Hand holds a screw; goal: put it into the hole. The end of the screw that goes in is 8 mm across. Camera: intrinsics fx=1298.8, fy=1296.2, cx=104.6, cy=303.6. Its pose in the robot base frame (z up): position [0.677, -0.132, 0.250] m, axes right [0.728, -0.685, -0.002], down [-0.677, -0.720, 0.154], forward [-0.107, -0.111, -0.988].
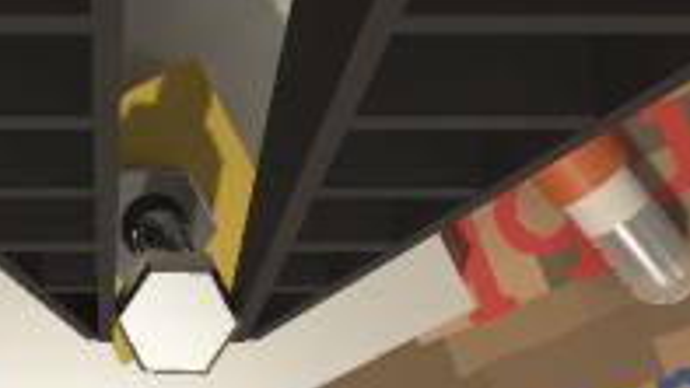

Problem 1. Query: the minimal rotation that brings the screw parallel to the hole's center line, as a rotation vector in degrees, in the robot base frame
[-4, 4, 0]
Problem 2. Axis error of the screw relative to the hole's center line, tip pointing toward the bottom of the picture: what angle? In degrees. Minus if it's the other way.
-6
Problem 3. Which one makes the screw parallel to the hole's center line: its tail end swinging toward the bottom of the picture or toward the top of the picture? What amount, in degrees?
6° up
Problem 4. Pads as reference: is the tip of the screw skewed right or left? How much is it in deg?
0°
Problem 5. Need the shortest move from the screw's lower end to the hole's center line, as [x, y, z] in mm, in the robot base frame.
[0.1, 1.8, 0.0]
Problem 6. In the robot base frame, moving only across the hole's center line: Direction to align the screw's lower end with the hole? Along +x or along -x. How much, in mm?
0.1 mm +x
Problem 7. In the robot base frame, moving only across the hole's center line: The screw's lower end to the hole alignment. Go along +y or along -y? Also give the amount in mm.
1.8 mm +y
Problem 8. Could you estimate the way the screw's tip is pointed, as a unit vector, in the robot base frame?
[0.08, 0.08, -0.99]
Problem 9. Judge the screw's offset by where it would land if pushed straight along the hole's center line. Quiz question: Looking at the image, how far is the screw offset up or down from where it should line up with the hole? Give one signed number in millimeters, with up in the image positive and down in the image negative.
-1.4 mm
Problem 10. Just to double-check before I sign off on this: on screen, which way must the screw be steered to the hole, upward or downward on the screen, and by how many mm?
Upward, 1.4 mm
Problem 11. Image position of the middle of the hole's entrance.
(153, 226)
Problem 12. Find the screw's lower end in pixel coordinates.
(162, 237)
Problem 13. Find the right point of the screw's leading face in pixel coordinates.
(189, 237)
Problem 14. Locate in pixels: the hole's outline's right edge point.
(187, 226)
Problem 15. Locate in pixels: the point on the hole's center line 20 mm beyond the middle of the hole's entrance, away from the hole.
(159, 241)
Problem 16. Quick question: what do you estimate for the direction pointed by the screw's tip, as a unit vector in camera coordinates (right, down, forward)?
[0.00, -0.26, 0.97]
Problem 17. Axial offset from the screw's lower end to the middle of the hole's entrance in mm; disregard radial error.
Unclear when looking along the axis: roughly 0 to 9 mm. A side view would help.
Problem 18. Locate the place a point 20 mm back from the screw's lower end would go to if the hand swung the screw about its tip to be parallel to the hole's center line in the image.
(168, 253)
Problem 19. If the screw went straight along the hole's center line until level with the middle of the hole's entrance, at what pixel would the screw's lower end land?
(162, 236)
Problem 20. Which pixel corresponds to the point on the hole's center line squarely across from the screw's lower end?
(154, 227)
